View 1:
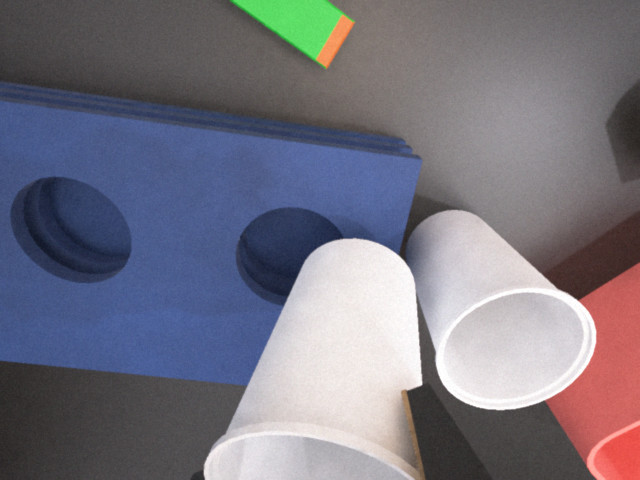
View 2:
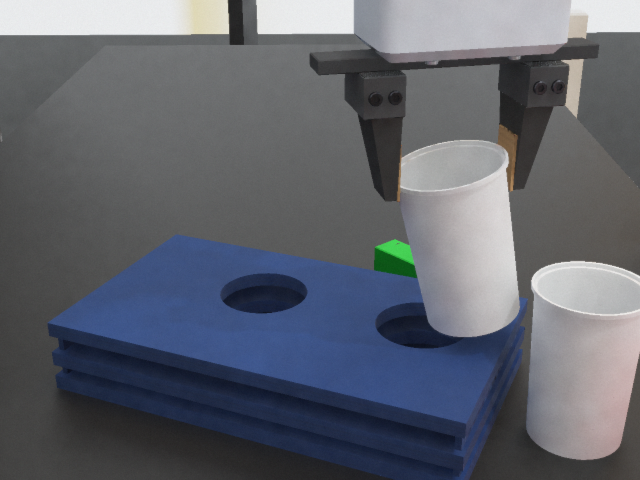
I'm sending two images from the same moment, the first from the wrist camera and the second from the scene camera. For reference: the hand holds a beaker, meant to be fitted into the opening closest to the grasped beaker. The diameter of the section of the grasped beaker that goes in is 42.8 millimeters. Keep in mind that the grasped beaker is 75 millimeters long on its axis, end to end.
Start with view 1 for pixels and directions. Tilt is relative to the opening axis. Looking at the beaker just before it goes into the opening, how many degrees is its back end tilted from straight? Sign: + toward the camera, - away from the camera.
-6.3°
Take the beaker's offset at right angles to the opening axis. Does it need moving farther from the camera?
No.
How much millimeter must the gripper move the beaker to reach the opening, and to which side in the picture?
24.2 mm to the left
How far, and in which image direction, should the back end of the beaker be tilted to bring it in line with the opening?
11.1° to the right
